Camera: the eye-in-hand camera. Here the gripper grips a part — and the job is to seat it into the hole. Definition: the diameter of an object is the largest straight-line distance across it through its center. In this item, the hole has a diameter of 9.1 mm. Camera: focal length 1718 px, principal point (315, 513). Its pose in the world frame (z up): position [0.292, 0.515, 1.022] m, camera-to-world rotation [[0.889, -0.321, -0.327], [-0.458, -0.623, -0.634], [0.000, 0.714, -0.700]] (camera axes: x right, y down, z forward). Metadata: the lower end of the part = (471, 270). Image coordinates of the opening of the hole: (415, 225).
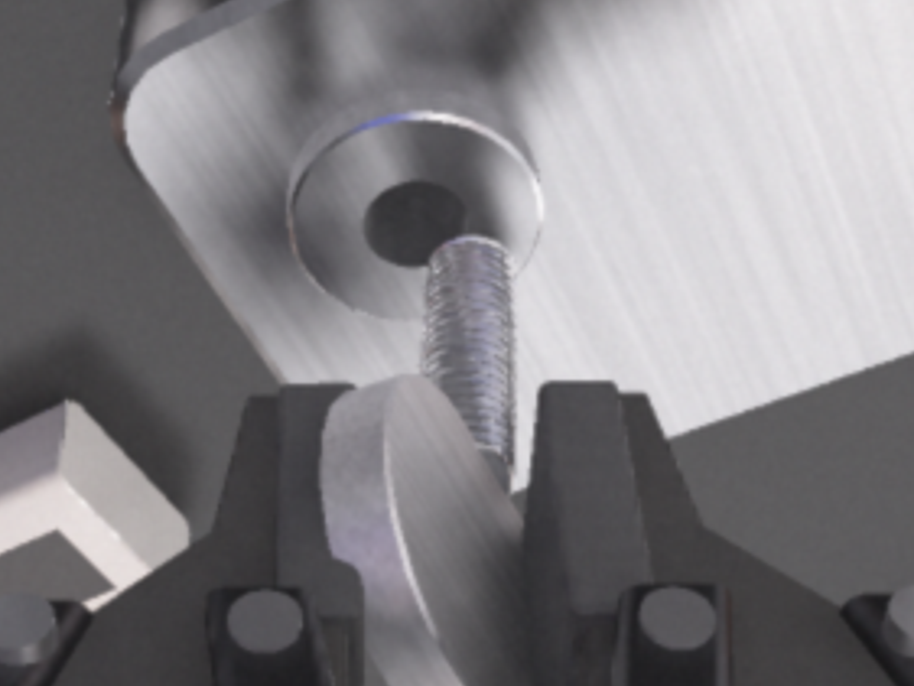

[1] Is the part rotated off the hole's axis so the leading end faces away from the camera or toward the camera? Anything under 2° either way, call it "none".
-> none
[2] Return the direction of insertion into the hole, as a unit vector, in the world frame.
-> [0.00, 0.00, -1.00]
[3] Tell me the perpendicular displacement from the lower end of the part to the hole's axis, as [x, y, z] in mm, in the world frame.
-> [-2.6, 5.7, 0.0]
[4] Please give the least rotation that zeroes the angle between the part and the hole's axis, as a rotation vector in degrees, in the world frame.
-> [2, 4, 0]
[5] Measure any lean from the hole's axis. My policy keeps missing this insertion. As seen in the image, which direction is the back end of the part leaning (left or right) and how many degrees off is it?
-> Left, 5 degrees
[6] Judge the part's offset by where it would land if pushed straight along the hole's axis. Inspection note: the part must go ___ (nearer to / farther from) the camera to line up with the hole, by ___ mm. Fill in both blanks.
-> Nearer to, 4.5 mm
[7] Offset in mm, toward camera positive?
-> -4.5 mm
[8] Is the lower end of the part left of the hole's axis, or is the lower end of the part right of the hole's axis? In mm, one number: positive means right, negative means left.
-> 4.5
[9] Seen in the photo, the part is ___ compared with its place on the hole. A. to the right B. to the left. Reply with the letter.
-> A
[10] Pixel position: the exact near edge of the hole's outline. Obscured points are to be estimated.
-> (411, 181)
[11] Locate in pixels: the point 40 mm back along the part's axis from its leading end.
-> (457, 618)
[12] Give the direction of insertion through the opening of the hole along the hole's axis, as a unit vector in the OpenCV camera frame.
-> [0.00, -0.71, 0.70]
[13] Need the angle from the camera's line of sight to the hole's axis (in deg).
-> 36°
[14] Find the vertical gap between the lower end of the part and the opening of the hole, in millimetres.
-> 1.2 mm
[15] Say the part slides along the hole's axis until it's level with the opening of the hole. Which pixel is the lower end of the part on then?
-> (470, 262)
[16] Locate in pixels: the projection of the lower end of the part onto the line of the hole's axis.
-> (416, 233)
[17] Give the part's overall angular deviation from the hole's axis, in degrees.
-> 5°
